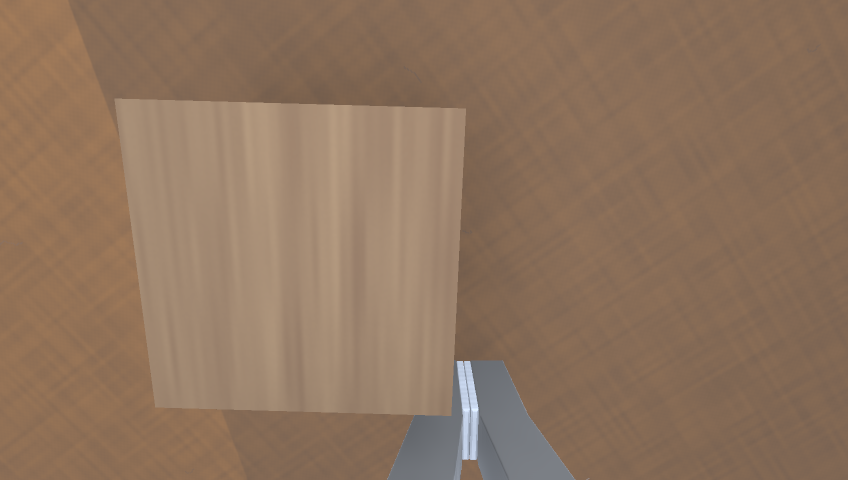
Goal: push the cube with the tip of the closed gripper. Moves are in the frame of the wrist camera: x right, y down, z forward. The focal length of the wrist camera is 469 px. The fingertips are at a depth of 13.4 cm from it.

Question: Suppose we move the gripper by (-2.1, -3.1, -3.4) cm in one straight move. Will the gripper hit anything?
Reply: Yes.

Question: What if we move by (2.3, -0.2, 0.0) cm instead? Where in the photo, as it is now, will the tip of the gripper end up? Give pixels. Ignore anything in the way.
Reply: (543, 374)
